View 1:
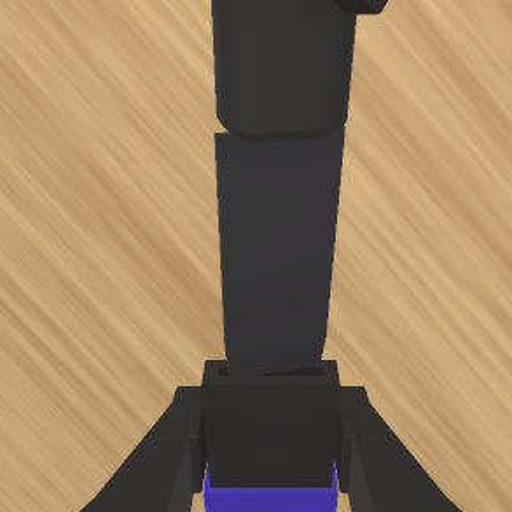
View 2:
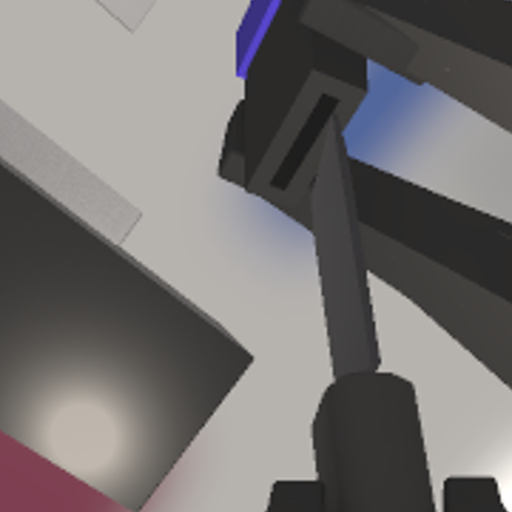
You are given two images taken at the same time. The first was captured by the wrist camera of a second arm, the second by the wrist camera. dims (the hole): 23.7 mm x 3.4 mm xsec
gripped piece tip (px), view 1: (275, 371)
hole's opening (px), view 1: (270, 371)
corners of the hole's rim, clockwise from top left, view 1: (219, 367), (322, 367), (323, 375), (218, 375)
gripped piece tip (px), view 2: (323, 157)
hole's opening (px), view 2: (302, 144)
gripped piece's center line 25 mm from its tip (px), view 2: (340, 270)
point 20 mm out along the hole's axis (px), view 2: (304, 232)
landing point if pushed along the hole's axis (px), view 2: (323, 147)
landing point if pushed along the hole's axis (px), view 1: (275, 380)
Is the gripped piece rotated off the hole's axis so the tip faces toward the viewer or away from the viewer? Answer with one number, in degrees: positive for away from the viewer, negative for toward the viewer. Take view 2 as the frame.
-2
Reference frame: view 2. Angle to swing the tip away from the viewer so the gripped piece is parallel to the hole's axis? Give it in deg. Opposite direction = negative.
2
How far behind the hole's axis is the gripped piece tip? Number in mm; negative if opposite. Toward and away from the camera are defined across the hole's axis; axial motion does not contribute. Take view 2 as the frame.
0.7
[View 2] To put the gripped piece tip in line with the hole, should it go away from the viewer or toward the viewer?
toward
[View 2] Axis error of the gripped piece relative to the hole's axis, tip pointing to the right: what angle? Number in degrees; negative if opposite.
-5
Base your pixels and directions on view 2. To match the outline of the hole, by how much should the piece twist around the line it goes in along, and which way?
Clockwise, 15°.
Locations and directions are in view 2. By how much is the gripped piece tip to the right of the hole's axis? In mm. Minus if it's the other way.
3.7
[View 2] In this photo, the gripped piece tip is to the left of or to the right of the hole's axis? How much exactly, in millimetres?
3.7 mm right
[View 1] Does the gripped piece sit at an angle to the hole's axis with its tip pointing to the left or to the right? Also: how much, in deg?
1 degree left
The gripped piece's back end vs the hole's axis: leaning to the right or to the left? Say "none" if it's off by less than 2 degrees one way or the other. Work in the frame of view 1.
none
